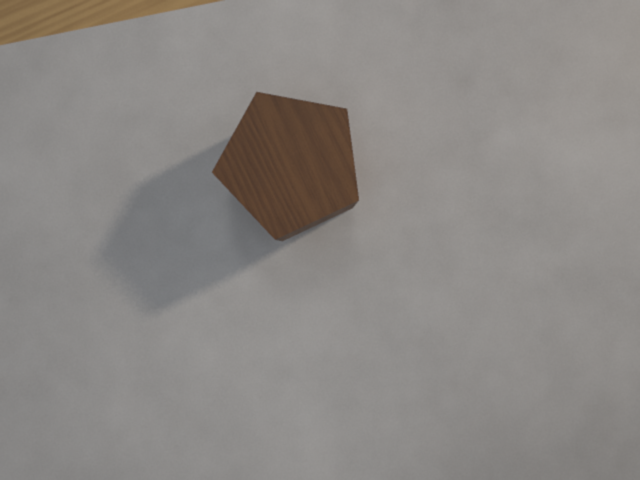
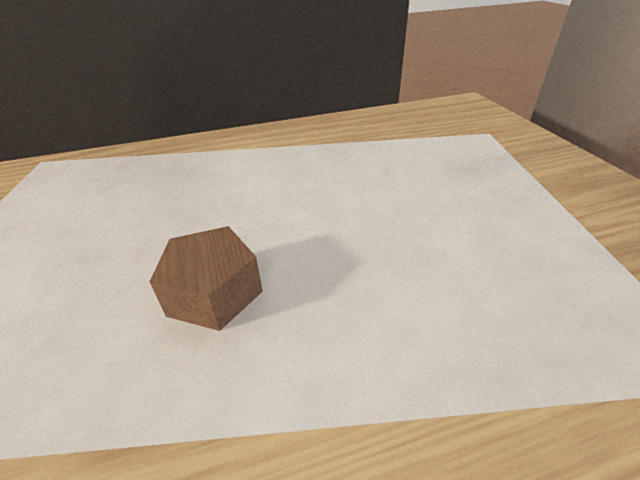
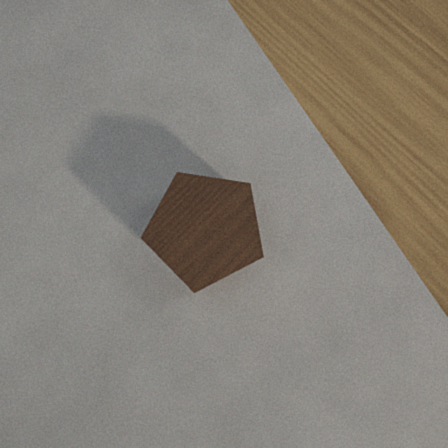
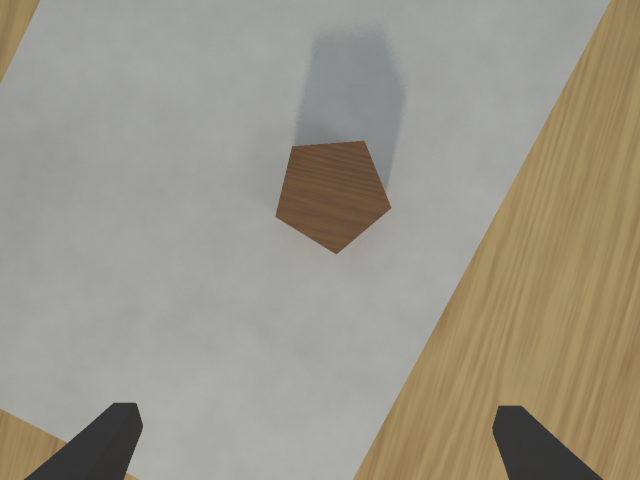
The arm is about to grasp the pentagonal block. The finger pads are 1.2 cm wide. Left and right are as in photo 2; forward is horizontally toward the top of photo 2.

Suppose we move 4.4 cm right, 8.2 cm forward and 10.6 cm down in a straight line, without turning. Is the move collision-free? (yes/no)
no
